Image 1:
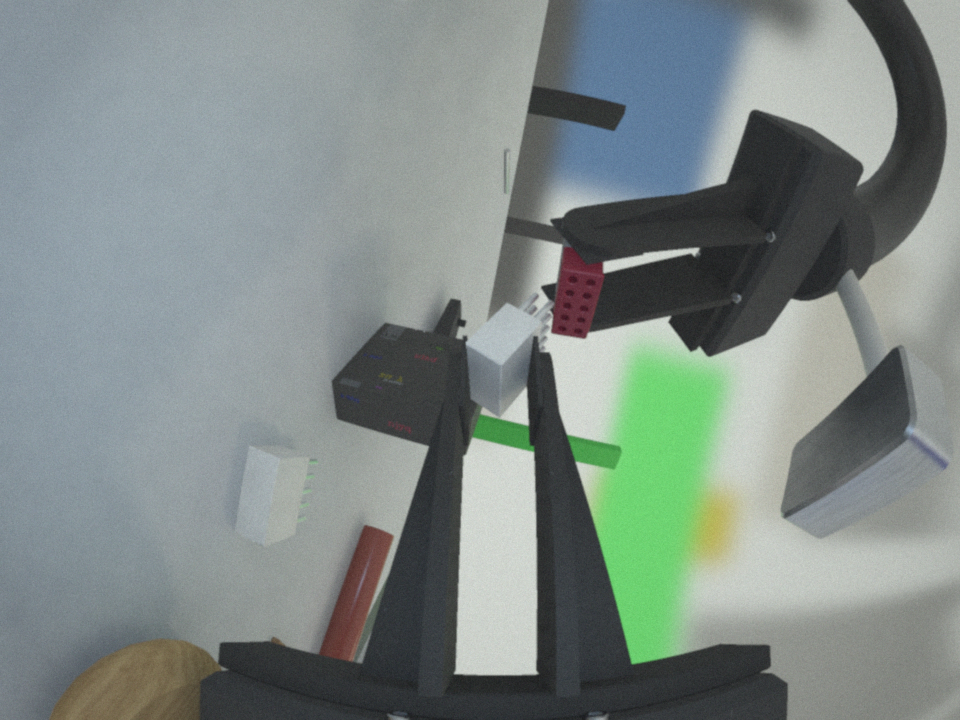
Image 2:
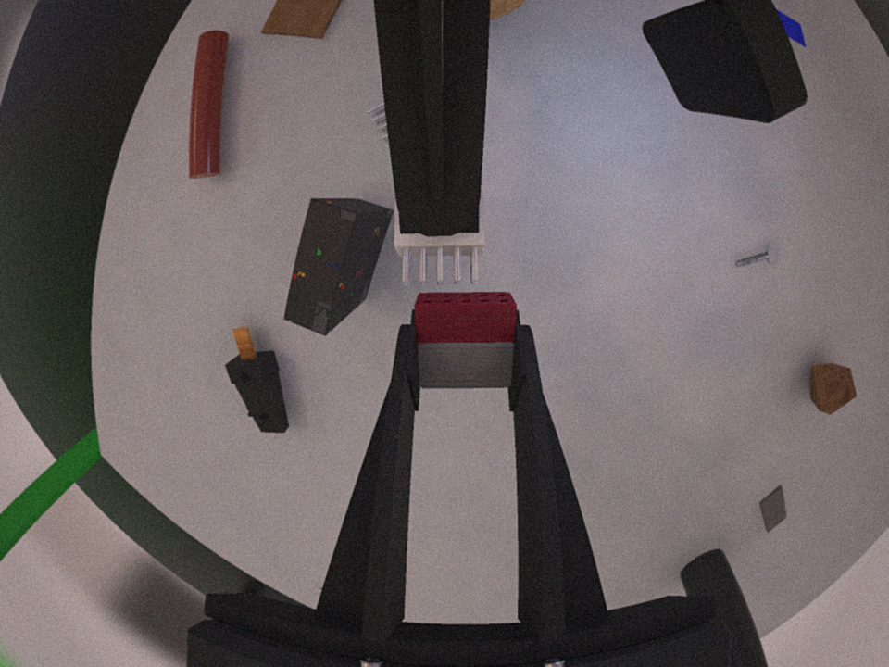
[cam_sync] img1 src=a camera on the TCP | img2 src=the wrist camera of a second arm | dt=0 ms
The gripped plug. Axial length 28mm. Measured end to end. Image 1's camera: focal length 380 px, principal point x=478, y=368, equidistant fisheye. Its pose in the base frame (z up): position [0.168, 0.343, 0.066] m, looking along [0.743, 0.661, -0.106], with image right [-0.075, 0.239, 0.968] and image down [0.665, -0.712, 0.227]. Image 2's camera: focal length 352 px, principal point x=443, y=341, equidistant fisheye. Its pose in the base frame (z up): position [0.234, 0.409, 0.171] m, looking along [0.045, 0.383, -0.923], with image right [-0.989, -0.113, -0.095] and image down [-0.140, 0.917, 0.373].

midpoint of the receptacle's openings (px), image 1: x=575, y=307
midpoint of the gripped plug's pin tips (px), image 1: x=540, y=323
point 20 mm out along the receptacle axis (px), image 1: x=571, y=361
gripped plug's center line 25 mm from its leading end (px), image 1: x=490, y=377
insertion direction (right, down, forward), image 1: [0.21, -0.80, 0.56]
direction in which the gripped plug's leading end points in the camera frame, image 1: [0.62, -0.65, 0.44]
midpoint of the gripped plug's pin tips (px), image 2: x=440, y=282
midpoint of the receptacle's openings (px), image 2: x=465, y=297
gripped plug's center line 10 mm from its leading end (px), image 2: x=440, y=250
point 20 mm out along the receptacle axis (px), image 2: x=464, y=224
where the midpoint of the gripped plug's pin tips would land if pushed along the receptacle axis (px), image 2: x=440, y=288
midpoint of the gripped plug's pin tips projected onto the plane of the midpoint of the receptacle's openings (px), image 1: x=540, y=318
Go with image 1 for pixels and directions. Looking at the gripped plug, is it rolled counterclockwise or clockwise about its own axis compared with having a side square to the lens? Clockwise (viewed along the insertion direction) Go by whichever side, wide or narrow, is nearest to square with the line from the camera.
counterclockwise
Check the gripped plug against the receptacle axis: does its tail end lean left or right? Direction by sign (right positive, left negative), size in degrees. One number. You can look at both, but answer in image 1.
-26
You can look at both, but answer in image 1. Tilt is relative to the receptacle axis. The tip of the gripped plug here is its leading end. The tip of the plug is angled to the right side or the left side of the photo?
It is angled to the right side.
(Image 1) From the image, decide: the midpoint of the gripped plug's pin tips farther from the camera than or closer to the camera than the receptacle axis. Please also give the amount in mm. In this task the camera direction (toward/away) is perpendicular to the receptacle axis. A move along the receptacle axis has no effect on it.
farther, 6 mm
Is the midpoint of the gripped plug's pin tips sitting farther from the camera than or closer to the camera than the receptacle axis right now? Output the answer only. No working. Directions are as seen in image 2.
farther
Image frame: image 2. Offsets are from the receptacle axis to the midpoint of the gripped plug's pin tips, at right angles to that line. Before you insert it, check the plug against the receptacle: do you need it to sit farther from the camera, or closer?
Closer
